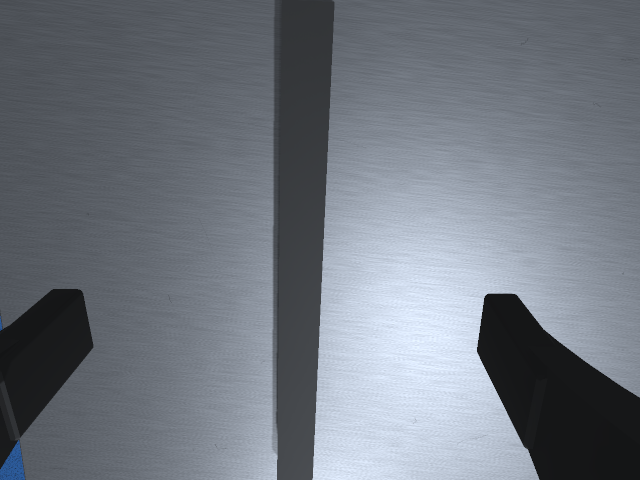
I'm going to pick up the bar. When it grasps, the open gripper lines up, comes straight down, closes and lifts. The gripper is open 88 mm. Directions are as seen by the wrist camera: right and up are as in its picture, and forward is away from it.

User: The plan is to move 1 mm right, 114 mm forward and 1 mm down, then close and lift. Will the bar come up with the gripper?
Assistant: No

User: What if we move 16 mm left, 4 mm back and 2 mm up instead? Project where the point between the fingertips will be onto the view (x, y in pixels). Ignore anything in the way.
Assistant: (209, 313)

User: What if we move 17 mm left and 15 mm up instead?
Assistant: (205, 253)

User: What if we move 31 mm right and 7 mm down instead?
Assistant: (420, 352)
